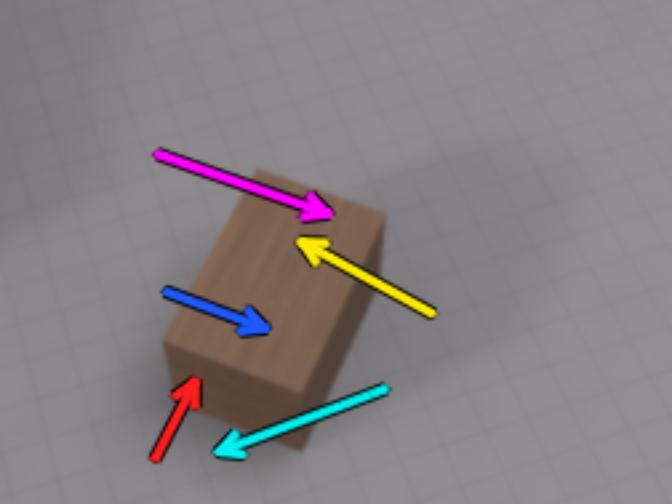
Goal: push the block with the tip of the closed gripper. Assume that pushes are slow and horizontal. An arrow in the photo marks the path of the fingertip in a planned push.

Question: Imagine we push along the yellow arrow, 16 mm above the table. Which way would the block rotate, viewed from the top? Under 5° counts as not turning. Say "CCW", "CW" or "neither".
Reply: CCW
